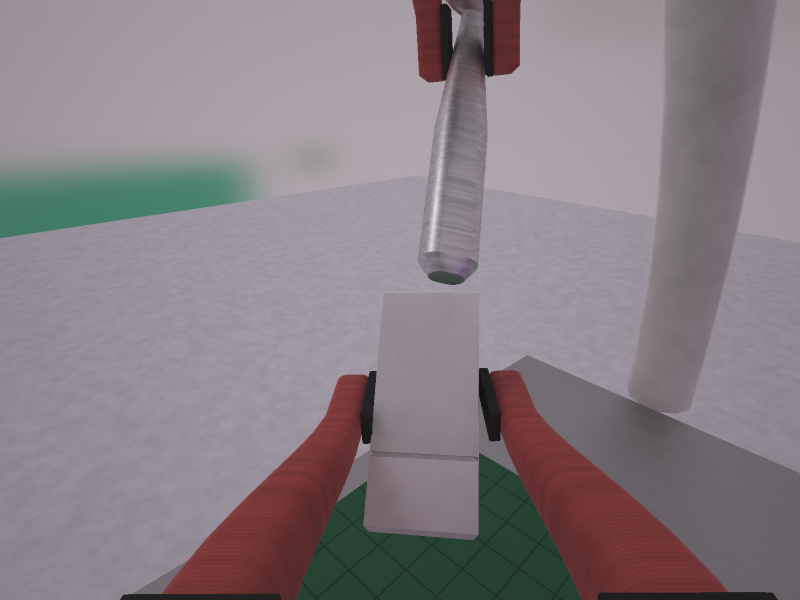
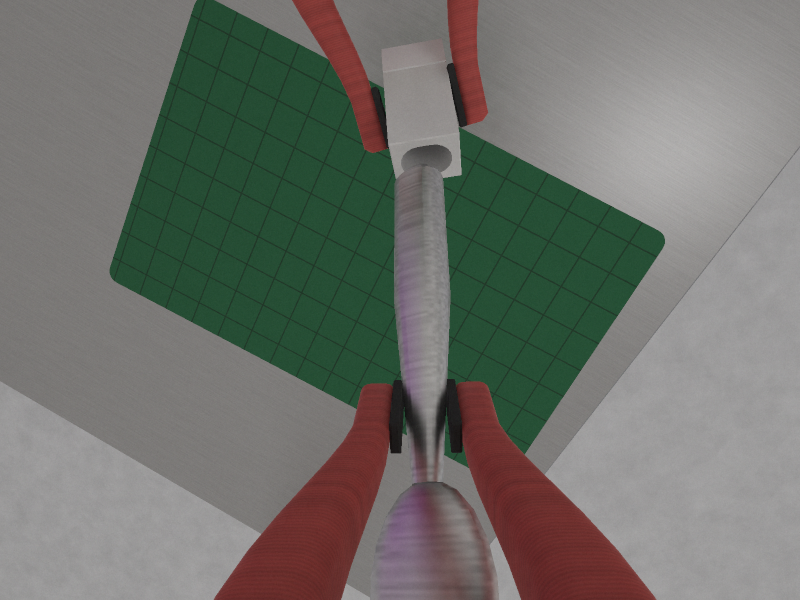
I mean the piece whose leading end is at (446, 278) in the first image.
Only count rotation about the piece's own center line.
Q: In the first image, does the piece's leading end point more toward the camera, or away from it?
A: toward
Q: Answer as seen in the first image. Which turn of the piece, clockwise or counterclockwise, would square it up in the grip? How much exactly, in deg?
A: 27° counterclockwise
